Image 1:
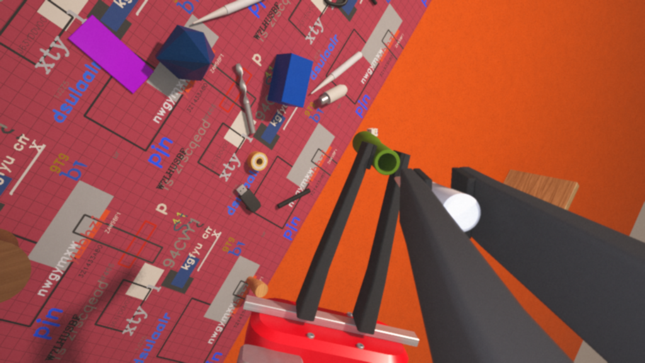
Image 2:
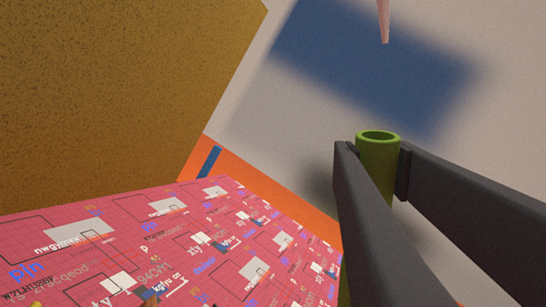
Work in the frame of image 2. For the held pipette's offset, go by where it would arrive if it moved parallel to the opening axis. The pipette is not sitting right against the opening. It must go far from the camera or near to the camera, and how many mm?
Far from the camera, by 3 mm.
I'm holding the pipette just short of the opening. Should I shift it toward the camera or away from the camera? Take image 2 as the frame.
I should shift it away from the camera.
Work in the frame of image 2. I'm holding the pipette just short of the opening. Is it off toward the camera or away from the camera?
It's off toward the camera.
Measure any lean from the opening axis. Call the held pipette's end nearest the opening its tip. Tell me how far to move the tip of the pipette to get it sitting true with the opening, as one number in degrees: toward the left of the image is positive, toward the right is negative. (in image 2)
9.0°
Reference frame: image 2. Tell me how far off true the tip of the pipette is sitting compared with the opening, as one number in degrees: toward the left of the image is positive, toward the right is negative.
-9.0°
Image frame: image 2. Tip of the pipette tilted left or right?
Right
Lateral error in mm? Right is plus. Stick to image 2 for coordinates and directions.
-1 mm
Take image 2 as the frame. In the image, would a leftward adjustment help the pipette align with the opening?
No
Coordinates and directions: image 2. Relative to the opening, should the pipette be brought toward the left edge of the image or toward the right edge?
It should be brought toward the right edge.
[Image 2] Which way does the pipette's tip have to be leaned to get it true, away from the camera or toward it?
Away
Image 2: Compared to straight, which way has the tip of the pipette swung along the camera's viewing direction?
Toward the camera
